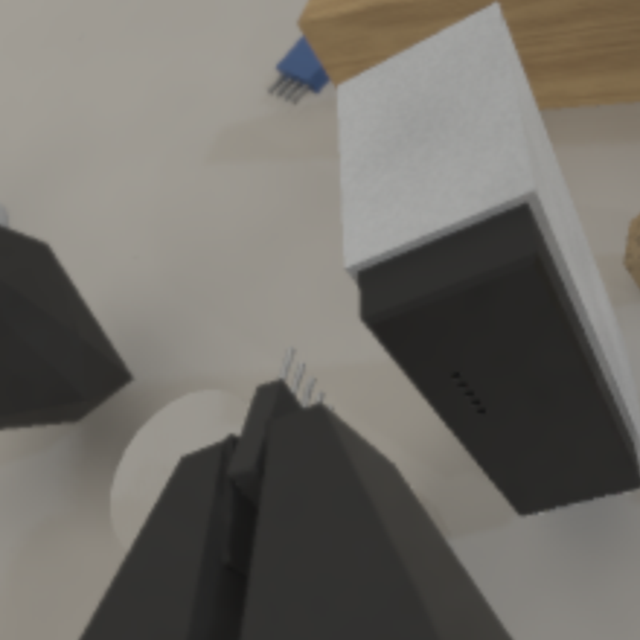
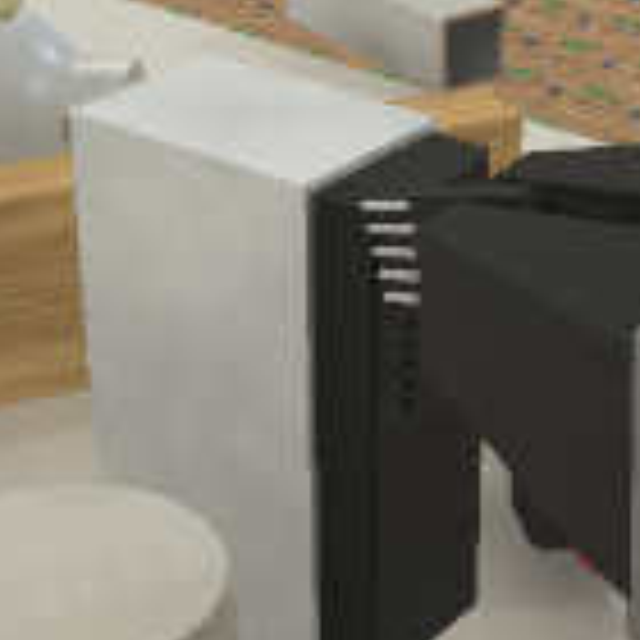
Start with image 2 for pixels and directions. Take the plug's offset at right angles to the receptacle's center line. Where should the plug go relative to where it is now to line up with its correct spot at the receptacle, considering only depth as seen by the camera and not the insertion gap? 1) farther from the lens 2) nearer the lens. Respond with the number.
1
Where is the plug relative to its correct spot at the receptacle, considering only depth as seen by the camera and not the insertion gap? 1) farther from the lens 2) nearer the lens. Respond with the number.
2
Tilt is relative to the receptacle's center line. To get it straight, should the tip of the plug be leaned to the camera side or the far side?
Lean it 12° to the camera side.
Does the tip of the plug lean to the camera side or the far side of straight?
It leans to the far side, by 12°.
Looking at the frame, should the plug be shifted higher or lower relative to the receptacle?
Lower
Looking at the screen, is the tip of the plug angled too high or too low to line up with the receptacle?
Too low
